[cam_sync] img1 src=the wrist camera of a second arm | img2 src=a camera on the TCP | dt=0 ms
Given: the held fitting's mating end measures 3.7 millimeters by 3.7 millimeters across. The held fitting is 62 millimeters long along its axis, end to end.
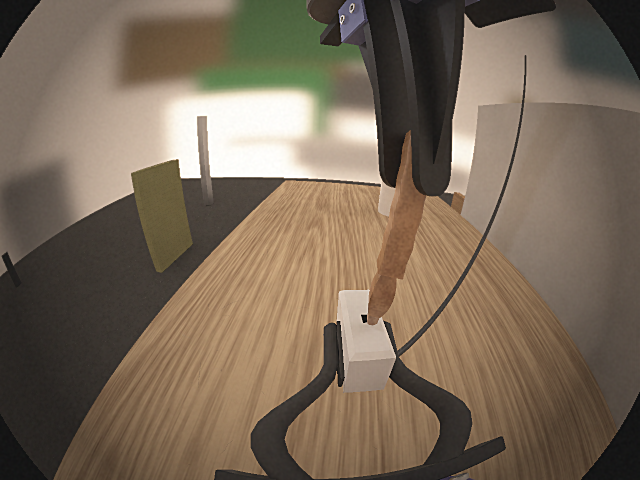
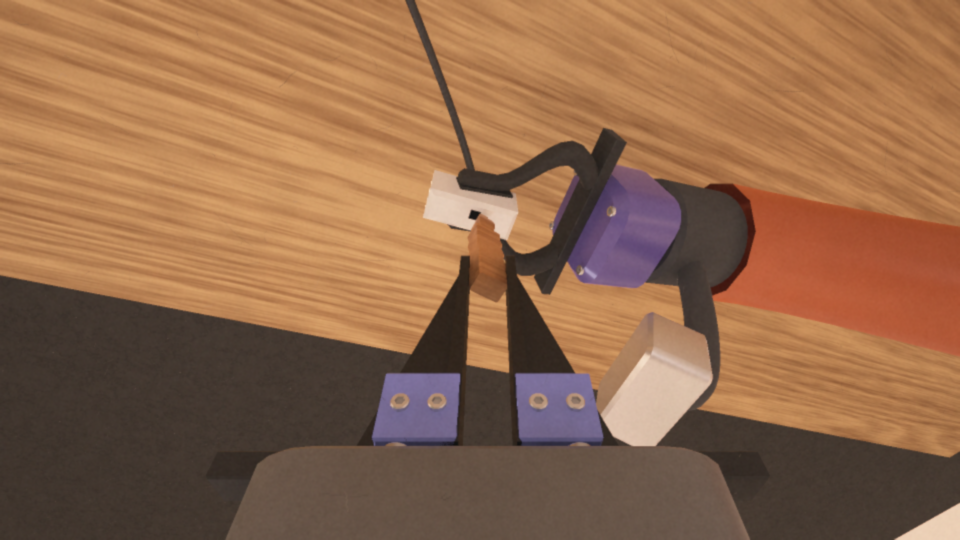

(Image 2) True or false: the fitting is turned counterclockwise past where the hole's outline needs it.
False
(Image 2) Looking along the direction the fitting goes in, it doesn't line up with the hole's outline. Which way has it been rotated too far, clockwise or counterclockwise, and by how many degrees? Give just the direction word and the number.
clockwise 13
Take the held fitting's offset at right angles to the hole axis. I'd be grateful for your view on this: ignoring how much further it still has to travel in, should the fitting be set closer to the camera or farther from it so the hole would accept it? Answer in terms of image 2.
closer
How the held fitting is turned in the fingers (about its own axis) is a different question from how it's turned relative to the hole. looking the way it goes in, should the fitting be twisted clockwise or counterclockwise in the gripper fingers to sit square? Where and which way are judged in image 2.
counterclockwise
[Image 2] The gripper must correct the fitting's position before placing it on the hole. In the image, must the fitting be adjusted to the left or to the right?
To the left
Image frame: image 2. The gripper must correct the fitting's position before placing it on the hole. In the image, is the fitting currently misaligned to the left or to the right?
To the right
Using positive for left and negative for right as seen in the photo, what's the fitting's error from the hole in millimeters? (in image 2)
-3.1 mm
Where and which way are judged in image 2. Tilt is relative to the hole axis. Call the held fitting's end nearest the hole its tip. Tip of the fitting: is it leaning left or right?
Left.
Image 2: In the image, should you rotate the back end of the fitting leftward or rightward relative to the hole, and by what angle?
Leftward, 2°
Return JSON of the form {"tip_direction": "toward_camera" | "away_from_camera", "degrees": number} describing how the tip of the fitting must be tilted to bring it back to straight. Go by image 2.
{"tip_direction": "toward_camera", "degrees": 8}
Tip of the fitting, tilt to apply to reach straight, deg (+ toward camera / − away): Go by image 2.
8°
